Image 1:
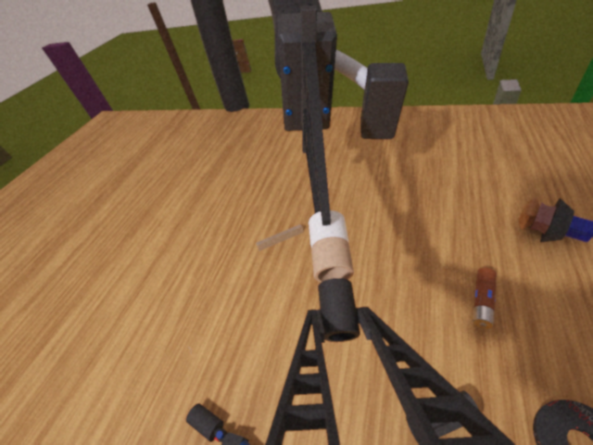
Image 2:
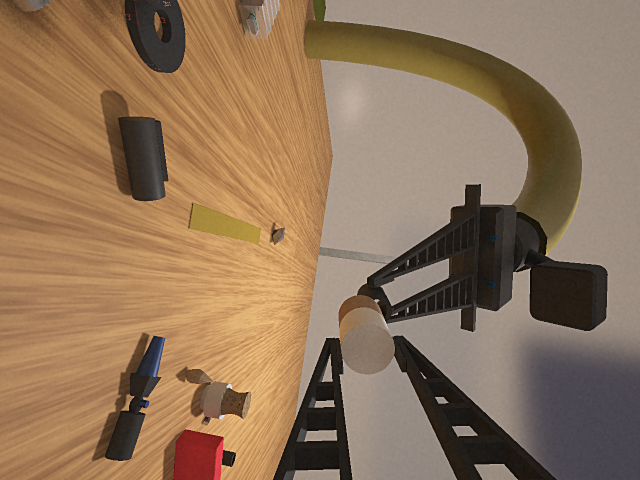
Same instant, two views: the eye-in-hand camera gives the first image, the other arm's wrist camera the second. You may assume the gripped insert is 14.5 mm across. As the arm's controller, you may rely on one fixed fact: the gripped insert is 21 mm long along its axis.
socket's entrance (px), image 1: [334, 275]
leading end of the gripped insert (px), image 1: [334, 285]
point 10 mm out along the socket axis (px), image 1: [336, 295]
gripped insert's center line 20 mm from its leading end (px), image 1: [341, 334]
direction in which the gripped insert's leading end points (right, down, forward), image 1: [-0.05, -0.79, 0.61]
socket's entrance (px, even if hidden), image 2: [359, 315]
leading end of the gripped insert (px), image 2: [376, 310]
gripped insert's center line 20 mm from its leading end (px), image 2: [371, 296]
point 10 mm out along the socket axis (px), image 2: [357, 307]
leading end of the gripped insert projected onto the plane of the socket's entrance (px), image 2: [379, 317]
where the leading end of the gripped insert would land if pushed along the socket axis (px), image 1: [332, 266]

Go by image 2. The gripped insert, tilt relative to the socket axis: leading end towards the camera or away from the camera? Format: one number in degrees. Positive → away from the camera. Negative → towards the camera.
0

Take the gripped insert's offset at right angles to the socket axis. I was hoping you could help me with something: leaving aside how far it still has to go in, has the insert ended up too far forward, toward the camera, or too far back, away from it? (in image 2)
back

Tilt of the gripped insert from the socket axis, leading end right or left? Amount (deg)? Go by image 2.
0 degrees

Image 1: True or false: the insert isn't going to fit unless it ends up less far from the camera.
False
